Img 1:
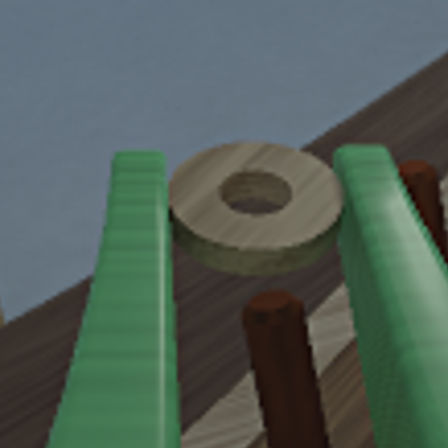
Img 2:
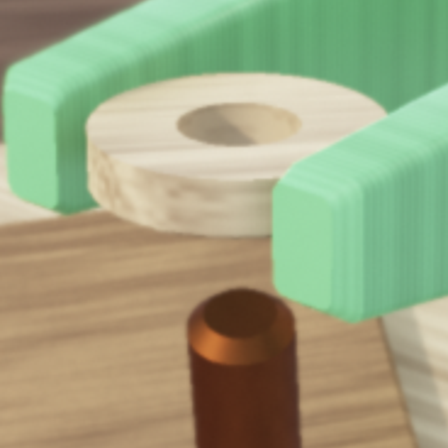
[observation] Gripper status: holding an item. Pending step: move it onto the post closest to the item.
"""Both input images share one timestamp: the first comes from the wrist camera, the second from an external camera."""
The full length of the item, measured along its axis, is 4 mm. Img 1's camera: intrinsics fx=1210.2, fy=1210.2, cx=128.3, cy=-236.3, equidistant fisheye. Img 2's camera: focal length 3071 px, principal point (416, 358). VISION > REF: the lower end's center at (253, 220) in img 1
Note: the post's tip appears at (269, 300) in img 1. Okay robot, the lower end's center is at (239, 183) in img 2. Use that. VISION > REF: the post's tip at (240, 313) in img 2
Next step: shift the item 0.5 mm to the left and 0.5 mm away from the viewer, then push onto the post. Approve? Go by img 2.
No. That move goes the wrong way. Swing the item's rear end 2.6° to the left and 19.4° toward the viewer, pivoting on its lower end. Shift the item 0.5 mm to the left and 0.5 mm toward the viewer. Then guide it straight on.
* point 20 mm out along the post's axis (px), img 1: (240, 153)
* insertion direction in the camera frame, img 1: [0.21, 0.98, 0.04]
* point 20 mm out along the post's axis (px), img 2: (226, 91)
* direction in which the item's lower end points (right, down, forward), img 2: [-0.01, 0.91, 0.42]
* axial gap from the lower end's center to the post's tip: 11.5 mm
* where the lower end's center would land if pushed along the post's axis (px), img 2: (247, 307)
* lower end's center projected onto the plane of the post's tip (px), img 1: (270, 303)

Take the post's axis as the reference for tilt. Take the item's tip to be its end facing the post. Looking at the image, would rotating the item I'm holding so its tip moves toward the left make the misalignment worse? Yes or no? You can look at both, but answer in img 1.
Yes

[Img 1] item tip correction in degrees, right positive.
11.7

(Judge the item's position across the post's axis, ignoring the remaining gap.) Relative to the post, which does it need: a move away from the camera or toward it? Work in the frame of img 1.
away

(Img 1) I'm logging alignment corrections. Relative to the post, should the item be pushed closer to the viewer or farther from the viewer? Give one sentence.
It should be pushed farther from the viewer.
